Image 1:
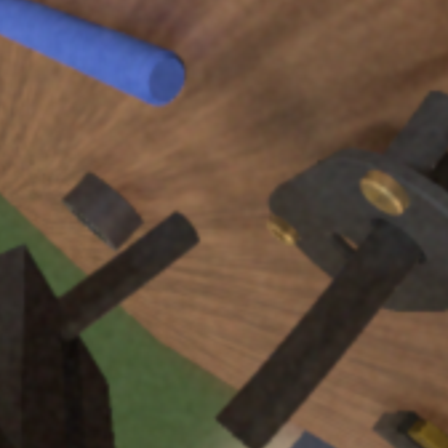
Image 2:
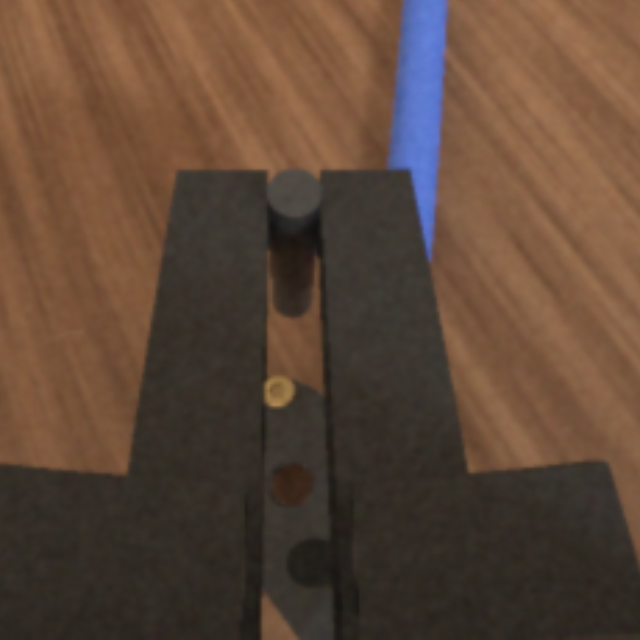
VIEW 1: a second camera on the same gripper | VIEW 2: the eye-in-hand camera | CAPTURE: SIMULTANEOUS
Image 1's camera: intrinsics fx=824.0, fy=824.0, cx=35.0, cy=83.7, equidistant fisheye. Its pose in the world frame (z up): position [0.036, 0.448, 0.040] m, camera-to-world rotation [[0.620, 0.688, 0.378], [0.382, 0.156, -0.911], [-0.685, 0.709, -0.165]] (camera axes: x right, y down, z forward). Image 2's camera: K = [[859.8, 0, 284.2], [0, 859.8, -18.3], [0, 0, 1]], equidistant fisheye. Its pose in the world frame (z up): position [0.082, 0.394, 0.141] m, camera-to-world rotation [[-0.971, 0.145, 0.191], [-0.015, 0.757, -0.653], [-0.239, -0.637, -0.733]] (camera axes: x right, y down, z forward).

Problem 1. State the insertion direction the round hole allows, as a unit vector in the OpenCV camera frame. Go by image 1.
[0.69, -0.71, 0.17]
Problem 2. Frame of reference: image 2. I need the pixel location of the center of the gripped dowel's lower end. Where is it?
(292, 299)
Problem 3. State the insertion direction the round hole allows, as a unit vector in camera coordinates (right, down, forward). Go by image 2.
[0.24, 0.64, 0.73]
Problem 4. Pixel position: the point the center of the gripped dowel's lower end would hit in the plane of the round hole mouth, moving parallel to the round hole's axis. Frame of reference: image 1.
(221, 187)
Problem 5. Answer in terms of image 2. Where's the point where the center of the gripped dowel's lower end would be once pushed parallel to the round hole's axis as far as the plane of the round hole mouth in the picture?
(304, 315)
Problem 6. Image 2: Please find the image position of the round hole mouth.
(290, 483)
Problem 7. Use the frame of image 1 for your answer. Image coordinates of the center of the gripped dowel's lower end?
(186, 227)
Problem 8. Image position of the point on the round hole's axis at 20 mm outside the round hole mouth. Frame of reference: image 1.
(249, 371)
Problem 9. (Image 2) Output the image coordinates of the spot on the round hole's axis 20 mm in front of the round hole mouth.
(254, 464)
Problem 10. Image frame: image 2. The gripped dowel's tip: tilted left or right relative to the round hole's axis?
Left
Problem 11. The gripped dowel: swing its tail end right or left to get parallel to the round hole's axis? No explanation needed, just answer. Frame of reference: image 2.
Left
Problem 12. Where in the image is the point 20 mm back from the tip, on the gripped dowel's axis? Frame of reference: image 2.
(293, 251)
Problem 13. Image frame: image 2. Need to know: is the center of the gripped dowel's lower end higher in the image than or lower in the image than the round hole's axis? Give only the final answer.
Higher
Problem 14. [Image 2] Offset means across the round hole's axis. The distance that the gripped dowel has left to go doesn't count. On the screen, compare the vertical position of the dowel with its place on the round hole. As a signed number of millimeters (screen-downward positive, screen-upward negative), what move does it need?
+27.6 mm
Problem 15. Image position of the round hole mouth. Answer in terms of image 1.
(349, 251)
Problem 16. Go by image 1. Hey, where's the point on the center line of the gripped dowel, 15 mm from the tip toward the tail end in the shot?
(108, 286)
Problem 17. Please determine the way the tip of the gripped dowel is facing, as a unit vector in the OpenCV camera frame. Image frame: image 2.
[0.00, 0.64, 0.77]
